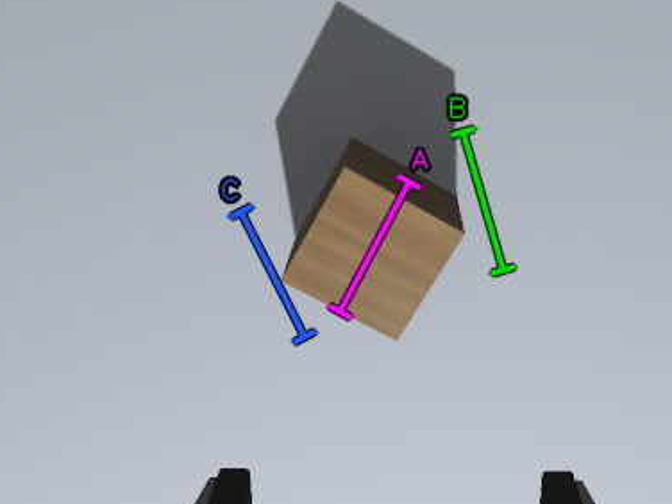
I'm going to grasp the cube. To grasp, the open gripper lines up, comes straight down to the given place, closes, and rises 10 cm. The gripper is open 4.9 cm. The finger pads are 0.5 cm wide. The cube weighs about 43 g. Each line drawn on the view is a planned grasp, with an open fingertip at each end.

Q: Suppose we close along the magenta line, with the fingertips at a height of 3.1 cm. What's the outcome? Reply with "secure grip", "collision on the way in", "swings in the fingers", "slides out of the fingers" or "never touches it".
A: secure grip
